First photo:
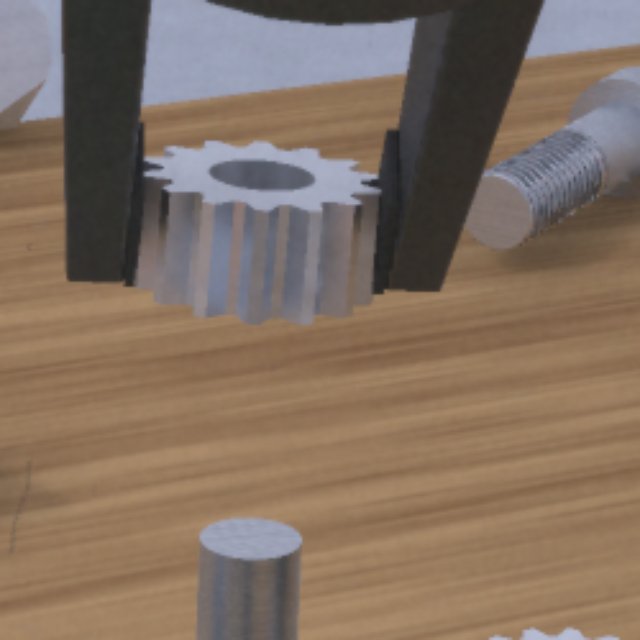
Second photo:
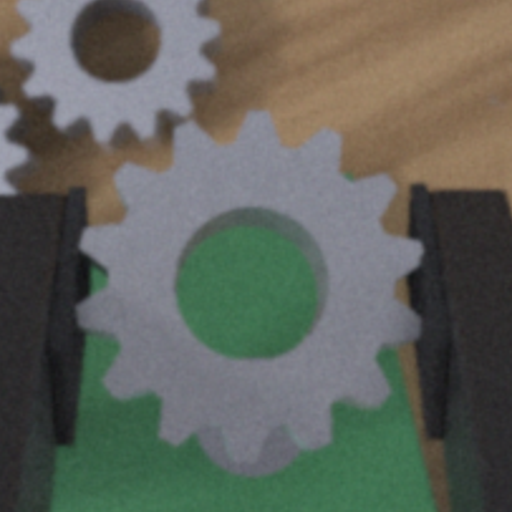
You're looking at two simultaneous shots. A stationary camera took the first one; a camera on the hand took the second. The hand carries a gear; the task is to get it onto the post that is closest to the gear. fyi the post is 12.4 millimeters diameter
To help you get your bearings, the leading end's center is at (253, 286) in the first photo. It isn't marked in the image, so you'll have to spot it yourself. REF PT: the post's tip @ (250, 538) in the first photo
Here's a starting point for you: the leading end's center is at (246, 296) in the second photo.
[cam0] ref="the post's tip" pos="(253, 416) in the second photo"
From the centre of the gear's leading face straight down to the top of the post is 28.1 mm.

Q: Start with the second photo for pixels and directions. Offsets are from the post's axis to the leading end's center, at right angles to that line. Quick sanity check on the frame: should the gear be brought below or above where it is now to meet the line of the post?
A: Below

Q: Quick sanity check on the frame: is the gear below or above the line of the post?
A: Above

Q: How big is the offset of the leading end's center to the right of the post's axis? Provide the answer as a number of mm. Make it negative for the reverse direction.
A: 0

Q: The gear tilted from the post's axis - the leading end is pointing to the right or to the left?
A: Left

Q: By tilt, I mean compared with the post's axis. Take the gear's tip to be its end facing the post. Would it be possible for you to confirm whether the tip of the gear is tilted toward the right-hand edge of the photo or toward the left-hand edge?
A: It is tilted toward the left-hand edge.

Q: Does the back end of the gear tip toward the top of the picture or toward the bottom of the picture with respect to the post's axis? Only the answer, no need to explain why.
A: Up

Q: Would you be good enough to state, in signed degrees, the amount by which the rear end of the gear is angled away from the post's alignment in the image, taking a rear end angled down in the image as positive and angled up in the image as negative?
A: -2°
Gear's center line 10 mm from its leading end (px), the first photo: (259, 207)
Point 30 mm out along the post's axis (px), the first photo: (259, 306)
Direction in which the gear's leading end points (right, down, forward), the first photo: [-0.09, 0.95, 0.31]
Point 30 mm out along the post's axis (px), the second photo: (249, 427)
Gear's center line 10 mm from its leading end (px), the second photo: (250, 287)
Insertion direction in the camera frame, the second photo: [-0.04, 0.13, 0.99]
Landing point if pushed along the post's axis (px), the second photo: (250, 305)
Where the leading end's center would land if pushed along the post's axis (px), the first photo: (244, 500)

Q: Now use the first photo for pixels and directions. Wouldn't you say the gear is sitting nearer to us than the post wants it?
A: No

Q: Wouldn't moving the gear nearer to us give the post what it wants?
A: Yes

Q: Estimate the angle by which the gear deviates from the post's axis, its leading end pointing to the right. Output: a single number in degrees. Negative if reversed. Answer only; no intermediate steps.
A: -2

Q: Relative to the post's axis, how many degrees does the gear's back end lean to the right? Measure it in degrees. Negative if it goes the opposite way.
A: 2
